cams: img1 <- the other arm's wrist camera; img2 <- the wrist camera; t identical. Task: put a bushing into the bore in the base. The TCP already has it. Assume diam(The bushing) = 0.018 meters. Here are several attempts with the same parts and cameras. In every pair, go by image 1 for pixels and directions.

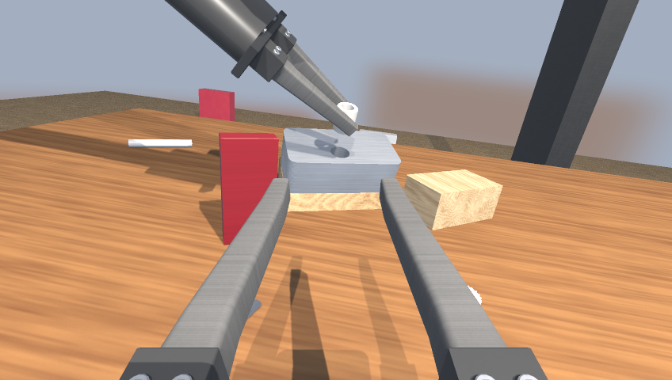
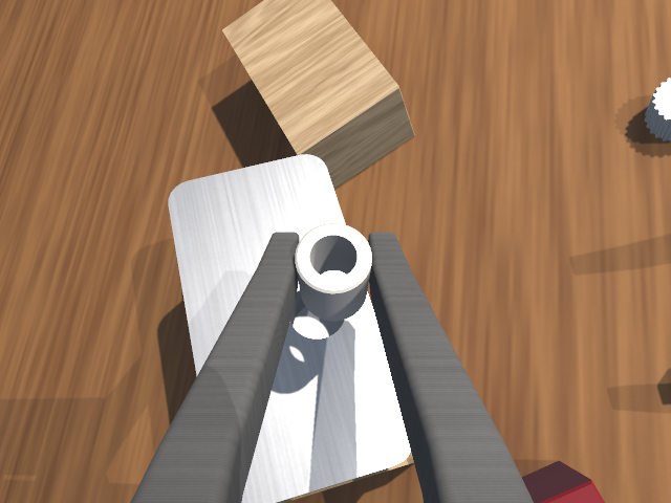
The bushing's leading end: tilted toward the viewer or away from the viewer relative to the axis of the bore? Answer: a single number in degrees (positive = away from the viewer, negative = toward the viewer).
0.0
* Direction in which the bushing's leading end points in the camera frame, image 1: [-0.19, 0.74, 0.64]
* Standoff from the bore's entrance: 27.9 mm

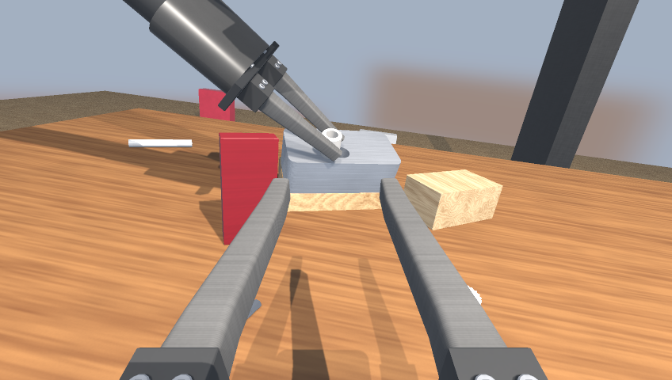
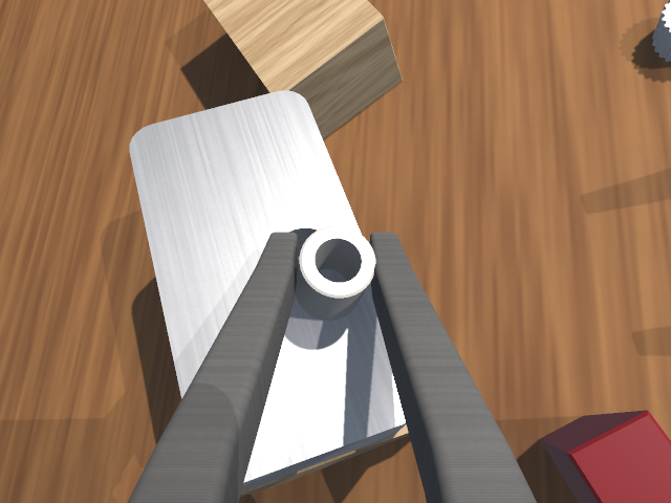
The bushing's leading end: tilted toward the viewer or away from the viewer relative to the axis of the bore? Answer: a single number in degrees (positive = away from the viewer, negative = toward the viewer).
+7.2
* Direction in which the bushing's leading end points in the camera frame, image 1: [-0.12, 0.67, 0.74]
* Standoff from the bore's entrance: 1.4 mm

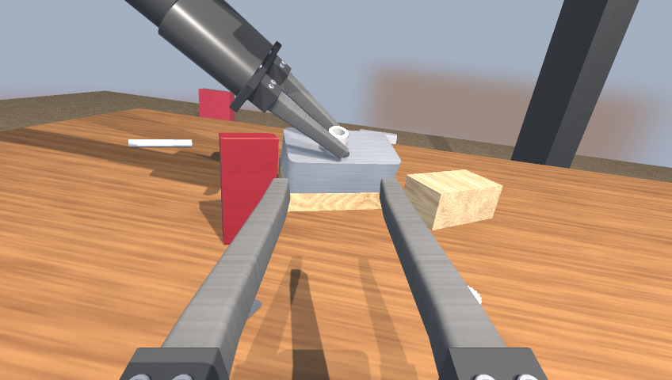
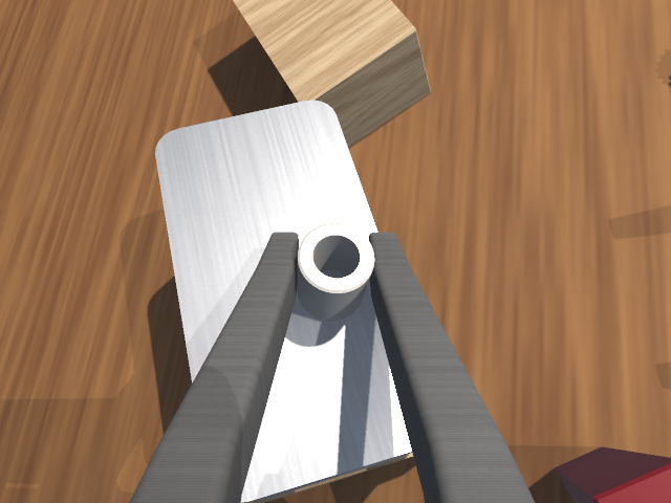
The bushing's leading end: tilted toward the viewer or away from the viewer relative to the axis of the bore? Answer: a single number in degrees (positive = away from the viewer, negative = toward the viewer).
+4.3
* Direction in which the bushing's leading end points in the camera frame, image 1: [-0.19, 0.69, 0.70]
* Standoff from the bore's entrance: 1.8 mm

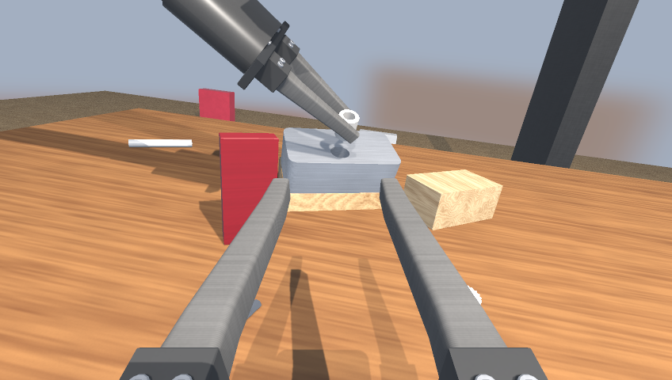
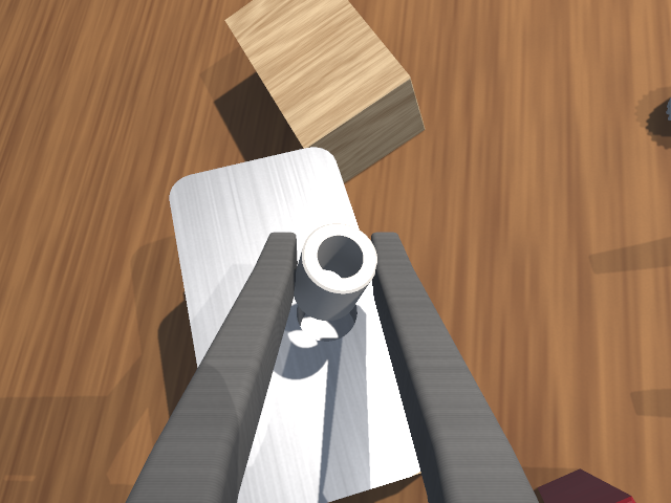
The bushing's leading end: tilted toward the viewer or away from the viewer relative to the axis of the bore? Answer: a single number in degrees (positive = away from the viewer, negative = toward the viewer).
+10.1
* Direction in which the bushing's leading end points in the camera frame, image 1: [-0.18, 0.61, 0.77]
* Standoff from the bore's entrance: 19.7 mm

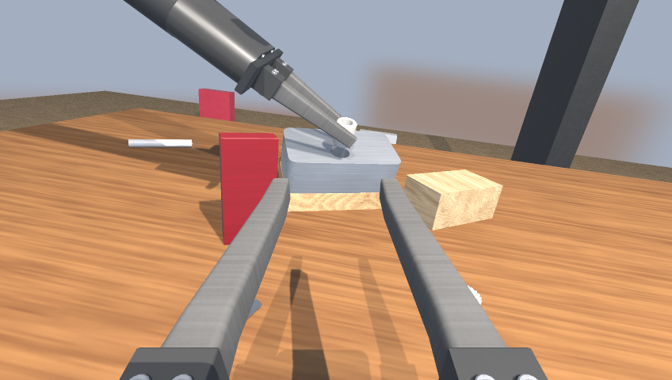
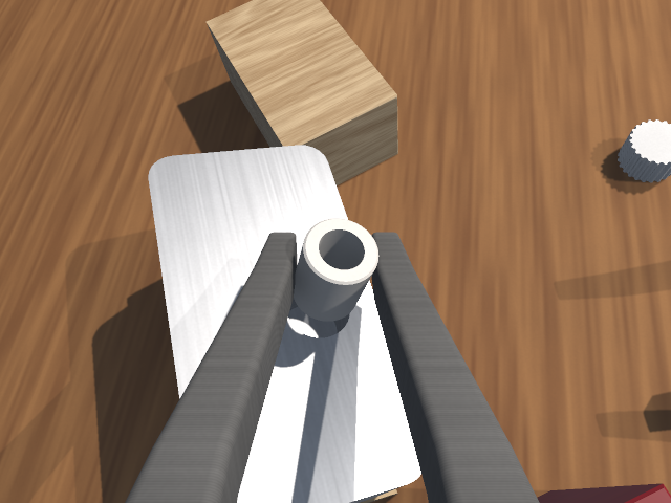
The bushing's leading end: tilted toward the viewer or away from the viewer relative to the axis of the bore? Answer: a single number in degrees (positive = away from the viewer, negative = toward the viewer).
0.0
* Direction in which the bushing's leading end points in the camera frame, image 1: [-0.19, 0.74, 0.64]
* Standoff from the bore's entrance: 11.2 mm
